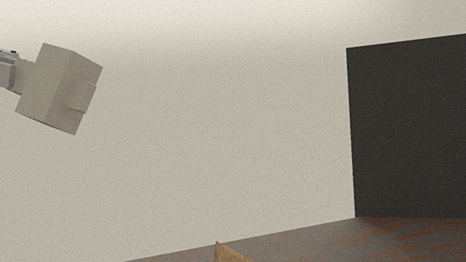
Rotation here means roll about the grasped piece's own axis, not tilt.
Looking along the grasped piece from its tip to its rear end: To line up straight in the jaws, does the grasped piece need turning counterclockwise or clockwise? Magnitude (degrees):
counterclockwise, 20°
